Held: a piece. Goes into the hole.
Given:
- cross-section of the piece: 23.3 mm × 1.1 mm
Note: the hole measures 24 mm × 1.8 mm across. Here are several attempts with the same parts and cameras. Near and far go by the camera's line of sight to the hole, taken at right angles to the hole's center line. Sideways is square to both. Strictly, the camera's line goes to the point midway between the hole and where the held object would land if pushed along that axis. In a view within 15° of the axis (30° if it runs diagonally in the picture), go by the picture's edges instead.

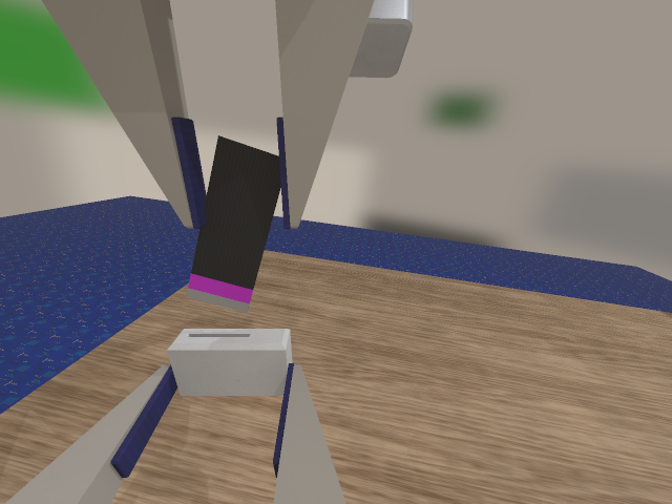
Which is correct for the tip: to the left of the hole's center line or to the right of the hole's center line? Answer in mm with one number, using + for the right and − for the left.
1.7
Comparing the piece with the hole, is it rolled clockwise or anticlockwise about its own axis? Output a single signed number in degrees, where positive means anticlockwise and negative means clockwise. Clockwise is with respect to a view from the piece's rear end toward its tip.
1.8
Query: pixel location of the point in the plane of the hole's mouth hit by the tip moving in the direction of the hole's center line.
(222, 328)
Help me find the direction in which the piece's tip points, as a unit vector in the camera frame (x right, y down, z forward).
[-0.31, 0.92, 0.25]

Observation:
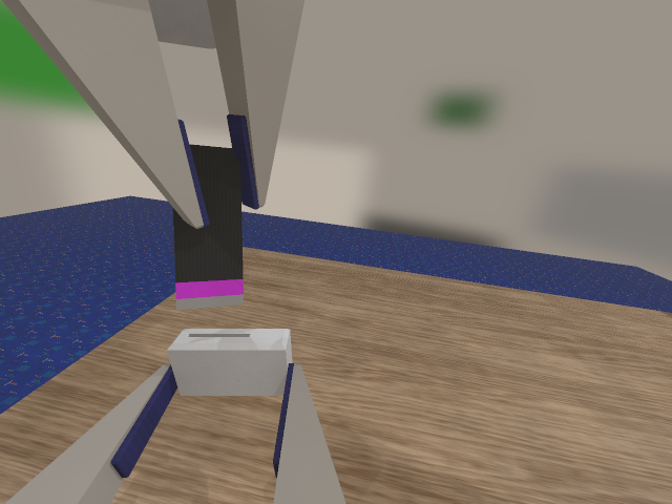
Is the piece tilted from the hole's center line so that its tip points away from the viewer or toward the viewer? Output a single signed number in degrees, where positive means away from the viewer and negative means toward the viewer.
-16.8
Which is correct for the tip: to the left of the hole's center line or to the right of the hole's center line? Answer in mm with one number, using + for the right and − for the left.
-0.5
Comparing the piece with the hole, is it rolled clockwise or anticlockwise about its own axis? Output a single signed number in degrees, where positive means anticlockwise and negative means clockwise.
18.7
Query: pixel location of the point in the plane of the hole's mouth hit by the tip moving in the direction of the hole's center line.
(216, 332)
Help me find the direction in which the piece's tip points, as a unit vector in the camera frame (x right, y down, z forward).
[0.00, 1.00, 0.06]

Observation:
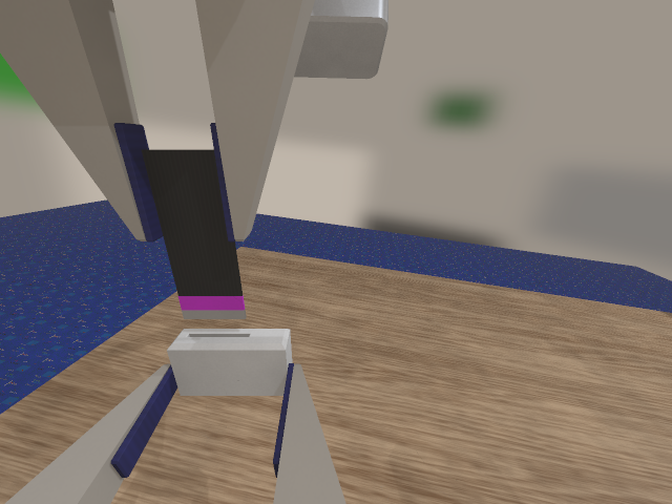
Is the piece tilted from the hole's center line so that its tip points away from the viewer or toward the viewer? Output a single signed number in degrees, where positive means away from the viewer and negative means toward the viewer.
0.0
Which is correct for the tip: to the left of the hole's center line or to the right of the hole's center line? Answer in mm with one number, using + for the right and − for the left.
0.0
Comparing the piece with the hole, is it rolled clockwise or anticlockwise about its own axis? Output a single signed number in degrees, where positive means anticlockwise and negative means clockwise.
0.0
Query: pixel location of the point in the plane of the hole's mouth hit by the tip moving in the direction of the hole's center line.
(218, 335)
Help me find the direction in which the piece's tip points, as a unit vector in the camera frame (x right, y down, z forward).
[0.00, 0.93, 0.38]

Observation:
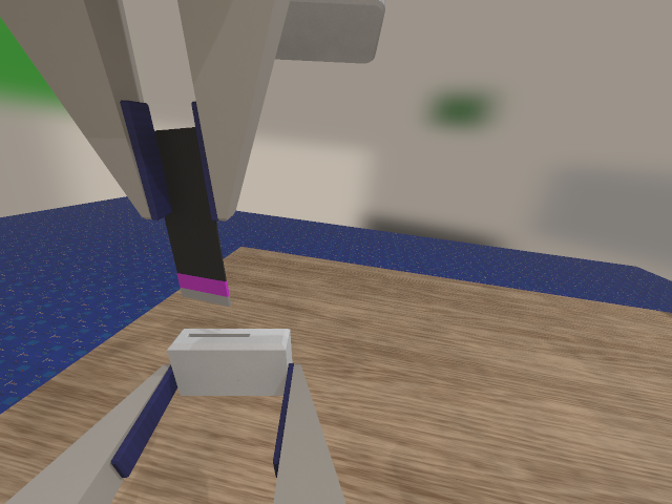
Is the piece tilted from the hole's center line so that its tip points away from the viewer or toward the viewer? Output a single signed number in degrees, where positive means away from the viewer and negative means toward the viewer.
-3.4
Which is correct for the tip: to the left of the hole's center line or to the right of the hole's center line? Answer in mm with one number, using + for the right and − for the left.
-1.9
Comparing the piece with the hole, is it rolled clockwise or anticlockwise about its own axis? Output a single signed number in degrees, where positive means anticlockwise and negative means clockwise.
-21.3
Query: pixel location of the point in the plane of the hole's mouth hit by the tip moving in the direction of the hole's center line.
(211, 329)
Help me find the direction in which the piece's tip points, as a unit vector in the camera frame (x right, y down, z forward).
[0.03, 0.94, 0.33]

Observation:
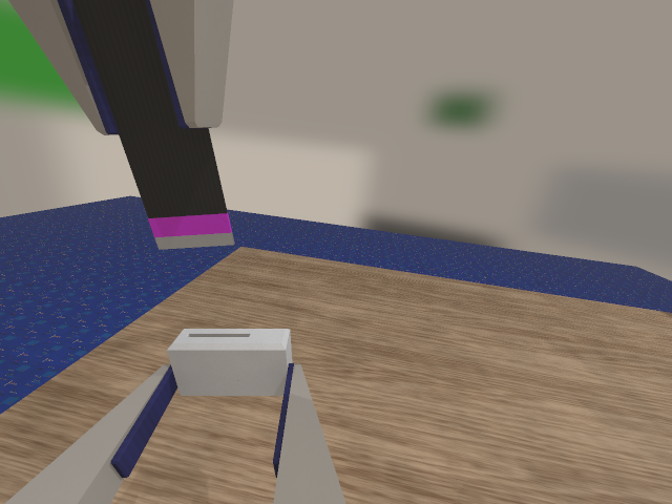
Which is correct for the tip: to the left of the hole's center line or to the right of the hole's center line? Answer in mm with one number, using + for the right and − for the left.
-1.1
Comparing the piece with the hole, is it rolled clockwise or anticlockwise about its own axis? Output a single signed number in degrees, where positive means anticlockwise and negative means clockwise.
0.9
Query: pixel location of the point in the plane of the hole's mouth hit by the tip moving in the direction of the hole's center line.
(217, 346)
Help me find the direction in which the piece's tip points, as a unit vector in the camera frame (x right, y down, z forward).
[0.06, 0.91, 0.41]

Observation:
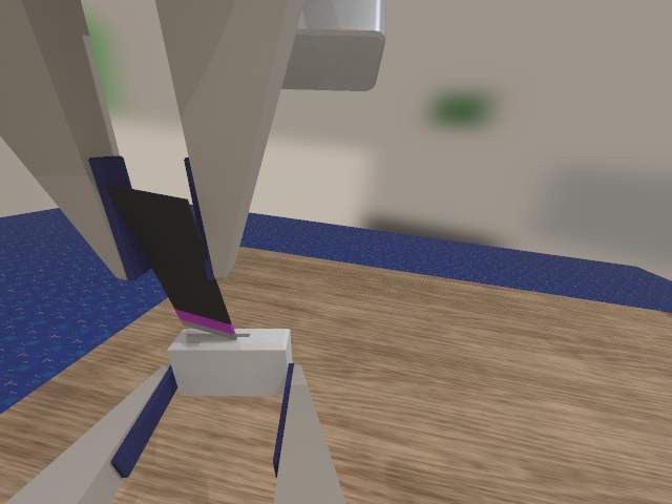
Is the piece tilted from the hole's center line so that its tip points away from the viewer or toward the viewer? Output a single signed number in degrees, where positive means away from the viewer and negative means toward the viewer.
16.5
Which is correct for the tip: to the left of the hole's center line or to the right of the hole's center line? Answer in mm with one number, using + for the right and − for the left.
-2.8
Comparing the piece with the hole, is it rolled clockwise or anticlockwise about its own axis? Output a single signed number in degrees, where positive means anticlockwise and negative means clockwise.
-15.3
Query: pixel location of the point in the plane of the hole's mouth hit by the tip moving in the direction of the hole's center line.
(210, 334)
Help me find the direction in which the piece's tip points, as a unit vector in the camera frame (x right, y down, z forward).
[-0.03, 0.77, 0.64]

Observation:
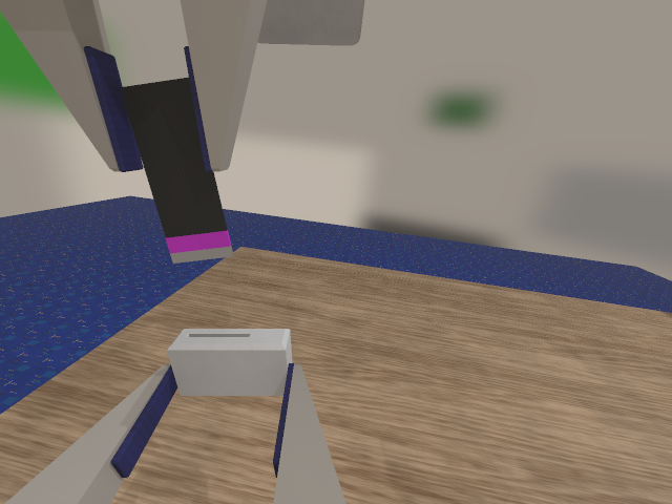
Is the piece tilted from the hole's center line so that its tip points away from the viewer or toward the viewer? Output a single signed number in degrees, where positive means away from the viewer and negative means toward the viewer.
-8.5
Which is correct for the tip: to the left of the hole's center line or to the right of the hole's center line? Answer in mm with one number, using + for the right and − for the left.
0.0
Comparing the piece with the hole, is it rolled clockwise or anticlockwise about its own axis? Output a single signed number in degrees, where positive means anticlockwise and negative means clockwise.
0.0
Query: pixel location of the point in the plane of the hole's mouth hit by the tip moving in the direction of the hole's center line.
(215, 320)
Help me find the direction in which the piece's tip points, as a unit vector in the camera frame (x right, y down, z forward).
[0.12, 0.95, 0.28]

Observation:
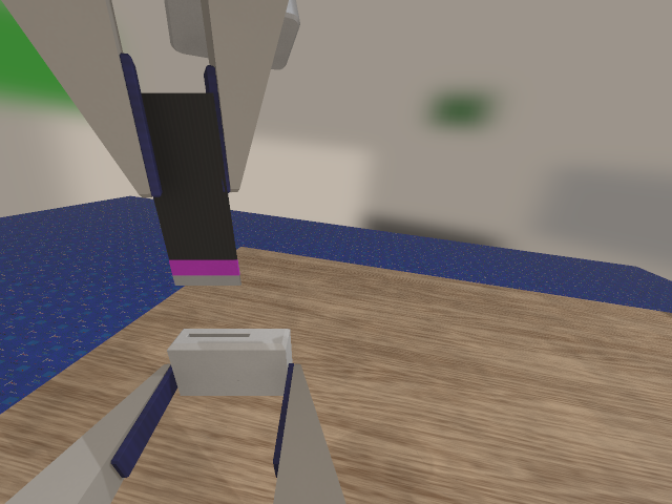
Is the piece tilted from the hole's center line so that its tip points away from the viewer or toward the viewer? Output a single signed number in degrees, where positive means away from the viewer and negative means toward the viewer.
0.0
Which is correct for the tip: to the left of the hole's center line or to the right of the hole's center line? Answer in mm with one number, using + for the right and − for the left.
0.0
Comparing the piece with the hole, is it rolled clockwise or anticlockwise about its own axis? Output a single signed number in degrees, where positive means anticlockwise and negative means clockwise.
0.0
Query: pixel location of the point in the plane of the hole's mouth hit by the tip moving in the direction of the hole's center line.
(218, 335)
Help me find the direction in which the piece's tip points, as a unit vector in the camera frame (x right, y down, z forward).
[0.00, 0.93, 0.38]
